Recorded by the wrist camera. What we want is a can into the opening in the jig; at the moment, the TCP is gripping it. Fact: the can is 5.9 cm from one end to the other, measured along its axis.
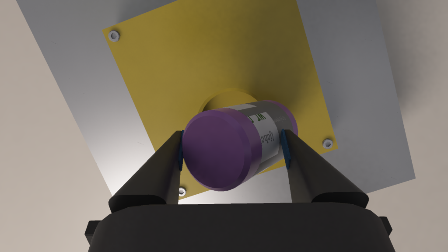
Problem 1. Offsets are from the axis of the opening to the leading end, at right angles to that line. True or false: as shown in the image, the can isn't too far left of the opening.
True
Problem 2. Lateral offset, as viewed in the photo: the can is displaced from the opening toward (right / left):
Right
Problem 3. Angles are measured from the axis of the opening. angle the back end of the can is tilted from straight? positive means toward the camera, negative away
+14°
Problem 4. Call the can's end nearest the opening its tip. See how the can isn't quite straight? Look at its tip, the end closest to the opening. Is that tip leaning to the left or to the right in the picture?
Right
